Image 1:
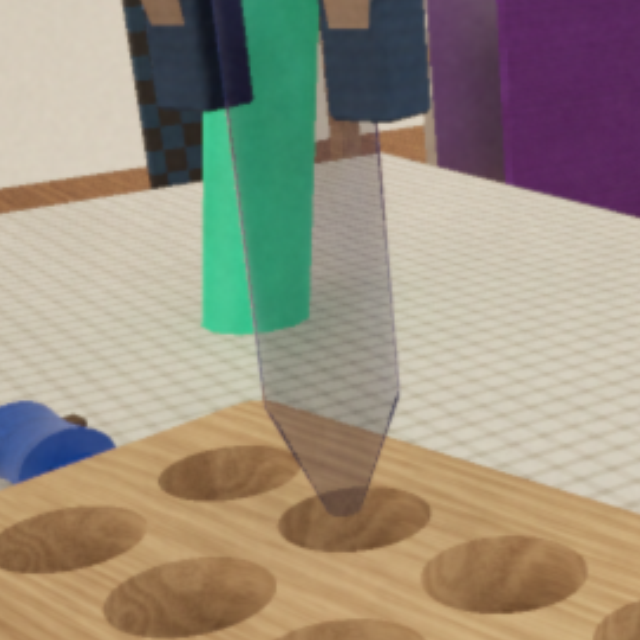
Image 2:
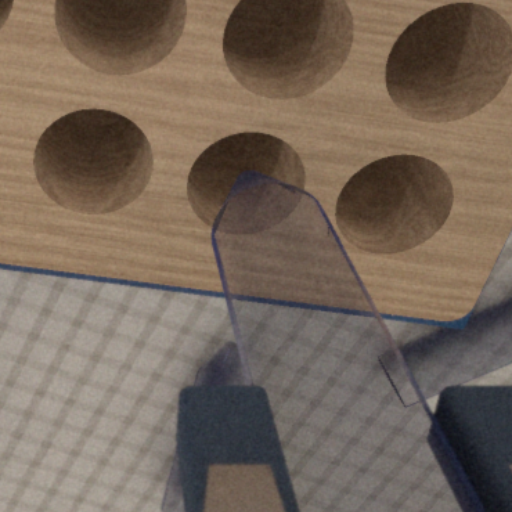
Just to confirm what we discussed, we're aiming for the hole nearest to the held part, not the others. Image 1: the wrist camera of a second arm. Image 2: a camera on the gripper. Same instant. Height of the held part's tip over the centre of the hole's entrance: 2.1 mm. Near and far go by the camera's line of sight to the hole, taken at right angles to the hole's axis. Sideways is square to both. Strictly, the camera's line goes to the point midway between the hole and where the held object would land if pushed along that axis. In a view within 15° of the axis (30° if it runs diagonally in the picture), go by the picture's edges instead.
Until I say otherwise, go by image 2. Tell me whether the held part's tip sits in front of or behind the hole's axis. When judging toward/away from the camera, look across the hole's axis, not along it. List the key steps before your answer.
Image 2: tip at [249, 181], hole at [245, 185]
Image 1: tip at [344, 509], hole at [354, 518]
Let g be the gap along the axis, d the offset away from image 2's camera, and s the offset to the right in image 2
s ≈ 0.8 mm
In image 2 it looks -0.5 mm out along the axis: 0.53 g + 0.85 d = -0.5
In image 1 it looks 1.3 mm out along the axis: 0.91 g + 0.4 d + 0.13 s = 1.3
Solving: g = 2.2 mm, d = -1.9 mm
Answer: In front
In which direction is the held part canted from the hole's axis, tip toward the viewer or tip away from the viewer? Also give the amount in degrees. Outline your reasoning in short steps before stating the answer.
If it were straight, the held part would be seen about 32° from end-on
It's seen about 32° from end-on
Its tail end leans 32 - 32 = 0°
Answer: 0°
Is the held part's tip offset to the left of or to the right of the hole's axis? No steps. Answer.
Right
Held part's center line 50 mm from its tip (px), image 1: [304, 135]
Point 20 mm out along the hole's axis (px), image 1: [340, 380]
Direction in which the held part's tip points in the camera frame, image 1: [0.04, 0.91, 0.41]
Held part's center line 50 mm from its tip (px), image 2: [334, 404]
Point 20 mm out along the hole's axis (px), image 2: [270, 250]
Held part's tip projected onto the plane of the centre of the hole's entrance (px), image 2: [246, 175]
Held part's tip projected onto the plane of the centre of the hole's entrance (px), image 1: [345, 523]
